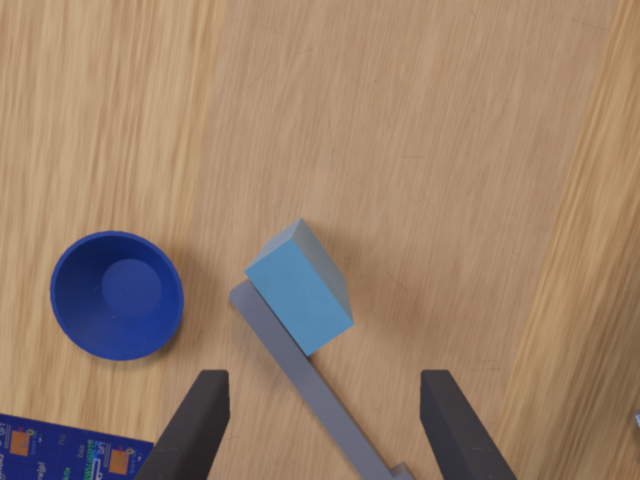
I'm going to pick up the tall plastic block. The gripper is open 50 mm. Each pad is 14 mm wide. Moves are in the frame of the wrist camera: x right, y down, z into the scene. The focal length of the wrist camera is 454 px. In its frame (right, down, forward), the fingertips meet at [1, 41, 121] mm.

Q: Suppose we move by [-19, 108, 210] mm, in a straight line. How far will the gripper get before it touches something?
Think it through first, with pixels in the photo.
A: Path of the gripper's tip: [324, 393] to [295, 444]
Height above the table: 229 mm to 37 mm
Nothing is in the way.
Answer: All the way
